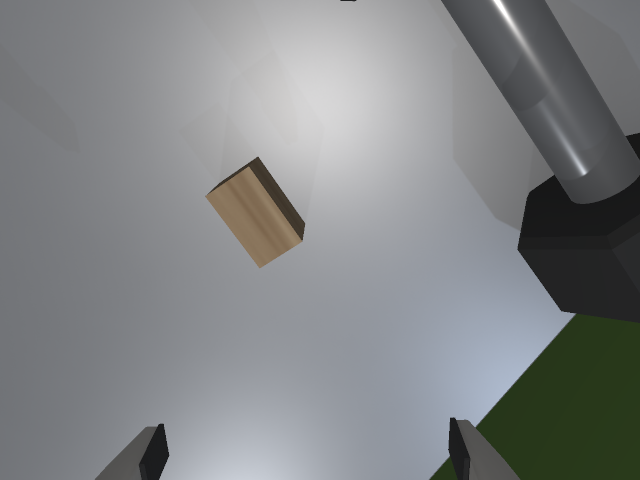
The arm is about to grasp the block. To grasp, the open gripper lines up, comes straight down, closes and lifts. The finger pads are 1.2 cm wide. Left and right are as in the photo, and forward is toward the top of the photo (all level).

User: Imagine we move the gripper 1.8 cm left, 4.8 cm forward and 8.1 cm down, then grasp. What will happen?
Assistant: It's held firmly, and lifts cleanly.

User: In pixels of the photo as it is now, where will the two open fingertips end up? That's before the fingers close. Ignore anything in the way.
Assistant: (173, 208) and (368, 201)

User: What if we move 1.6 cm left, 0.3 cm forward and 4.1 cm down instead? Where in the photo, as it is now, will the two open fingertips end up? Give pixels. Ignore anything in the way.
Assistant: (158, 352) and (378, 346)
